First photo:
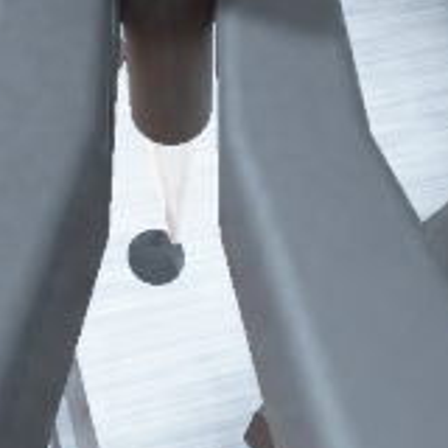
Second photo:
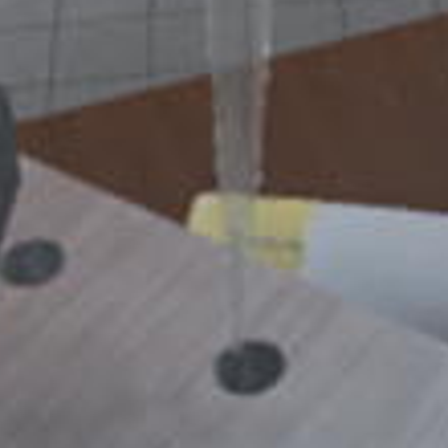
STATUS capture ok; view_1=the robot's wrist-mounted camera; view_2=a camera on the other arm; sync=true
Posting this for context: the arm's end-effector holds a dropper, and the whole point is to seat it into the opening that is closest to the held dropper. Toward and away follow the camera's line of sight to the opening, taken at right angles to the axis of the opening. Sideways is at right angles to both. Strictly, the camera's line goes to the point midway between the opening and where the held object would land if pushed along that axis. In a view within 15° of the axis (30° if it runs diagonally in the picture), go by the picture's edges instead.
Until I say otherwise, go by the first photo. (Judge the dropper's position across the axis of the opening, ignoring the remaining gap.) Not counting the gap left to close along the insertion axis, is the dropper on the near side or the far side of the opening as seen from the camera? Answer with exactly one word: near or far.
far

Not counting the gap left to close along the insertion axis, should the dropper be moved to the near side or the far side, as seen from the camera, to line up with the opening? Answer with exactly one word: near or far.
near

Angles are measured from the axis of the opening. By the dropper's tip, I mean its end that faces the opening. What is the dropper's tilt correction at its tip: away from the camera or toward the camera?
The tip needs 8° toward the camera.

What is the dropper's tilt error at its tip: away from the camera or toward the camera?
The tip is off by 8° away from the camera.

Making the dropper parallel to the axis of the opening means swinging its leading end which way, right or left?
left

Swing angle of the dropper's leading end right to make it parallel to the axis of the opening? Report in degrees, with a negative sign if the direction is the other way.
-8

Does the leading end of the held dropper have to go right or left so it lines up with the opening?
left

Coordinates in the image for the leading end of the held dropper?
[174, 239]

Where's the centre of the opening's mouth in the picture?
[156, 256]

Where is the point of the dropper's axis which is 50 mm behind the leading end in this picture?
[170, 86]

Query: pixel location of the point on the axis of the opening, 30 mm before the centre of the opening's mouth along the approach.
[200, 159]

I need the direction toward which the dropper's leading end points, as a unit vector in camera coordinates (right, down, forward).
[-0.02, 0.49, 0.87]

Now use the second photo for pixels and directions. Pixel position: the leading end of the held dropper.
[237, 350]

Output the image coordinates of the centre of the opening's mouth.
[249, 367]

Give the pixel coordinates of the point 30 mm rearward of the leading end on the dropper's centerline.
[239, 80]

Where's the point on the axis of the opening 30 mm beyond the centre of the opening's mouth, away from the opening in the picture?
[219, 140]

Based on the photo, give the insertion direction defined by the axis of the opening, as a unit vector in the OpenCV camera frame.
[0.03, 0.80, 0.60]

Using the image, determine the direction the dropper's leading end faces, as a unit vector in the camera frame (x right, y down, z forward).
[-0.05, 0.89, 0.45]

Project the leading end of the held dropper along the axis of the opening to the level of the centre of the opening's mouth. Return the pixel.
[241, 379]

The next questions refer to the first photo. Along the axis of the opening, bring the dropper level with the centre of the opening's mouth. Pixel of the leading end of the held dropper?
[168, 252]

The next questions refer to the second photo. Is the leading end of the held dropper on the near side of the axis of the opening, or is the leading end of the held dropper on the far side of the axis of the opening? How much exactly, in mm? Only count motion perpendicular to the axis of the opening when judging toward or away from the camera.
near side, 1 mm

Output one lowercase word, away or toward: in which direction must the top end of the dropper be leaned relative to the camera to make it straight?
toward

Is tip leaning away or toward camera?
toward
